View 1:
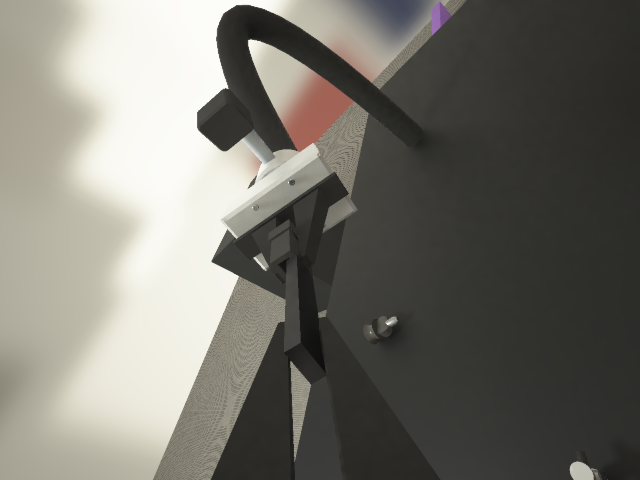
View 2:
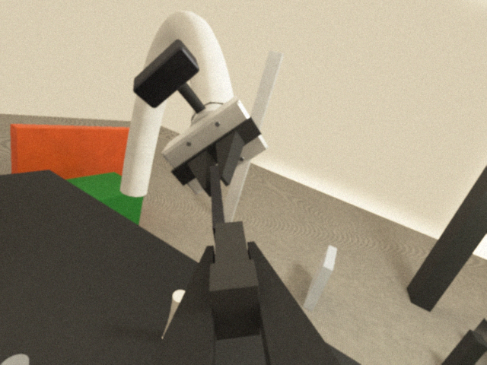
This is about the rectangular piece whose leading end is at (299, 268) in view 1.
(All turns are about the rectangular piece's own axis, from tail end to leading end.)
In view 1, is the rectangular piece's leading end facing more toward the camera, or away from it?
Away
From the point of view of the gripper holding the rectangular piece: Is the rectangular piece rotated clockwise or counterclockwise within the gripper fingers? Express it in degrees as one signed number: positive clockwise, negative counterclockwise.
-28
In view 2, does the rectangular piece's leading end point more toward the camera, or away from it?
Toward
